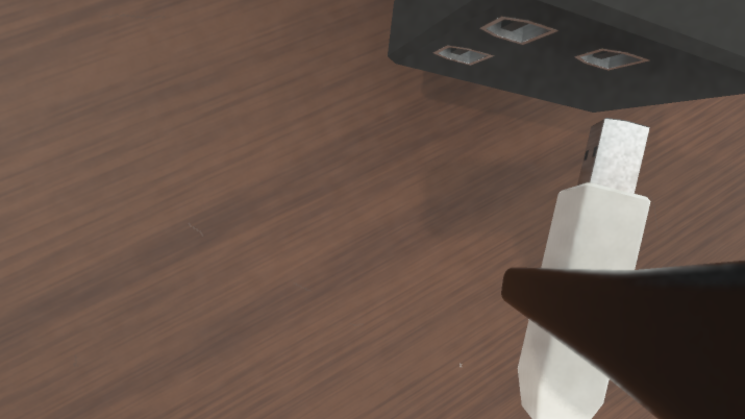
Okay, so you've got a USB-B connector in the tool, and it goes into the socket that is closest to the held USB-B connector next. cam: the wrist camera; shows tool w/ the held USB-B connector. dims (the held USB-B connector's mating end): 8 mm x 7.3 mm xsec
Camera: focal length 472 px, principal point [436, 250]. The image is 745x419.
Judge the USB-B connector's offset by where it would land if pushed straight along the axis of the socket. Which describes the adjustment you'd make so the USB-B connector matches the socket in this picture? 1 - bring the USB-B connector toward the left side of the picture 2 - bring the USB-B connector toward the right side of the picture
1

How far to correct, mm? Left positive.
3.6 mm

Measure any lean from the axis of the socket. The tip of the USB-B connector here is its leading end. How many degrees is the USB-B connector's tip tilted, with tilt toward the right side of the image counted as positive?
3°

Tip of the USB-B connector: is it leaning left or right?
Right.

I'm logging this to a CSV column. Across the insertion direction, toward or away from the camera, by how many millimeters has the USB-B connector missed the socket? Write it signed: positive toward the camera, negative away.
4.2

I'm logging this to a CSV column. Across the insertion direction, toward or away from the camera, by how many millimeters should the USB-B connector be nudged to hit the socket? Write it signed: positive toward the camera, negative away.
-4.2

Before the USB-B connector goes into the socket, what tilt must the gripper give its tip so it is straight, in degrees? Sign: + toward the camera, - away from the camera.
+9°

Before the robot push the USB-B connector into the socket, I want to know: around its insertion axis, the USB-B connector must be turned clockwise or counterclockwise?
Clockwise

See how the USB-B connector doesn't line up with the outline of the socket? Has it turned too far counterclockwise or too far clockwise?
counterclockwise
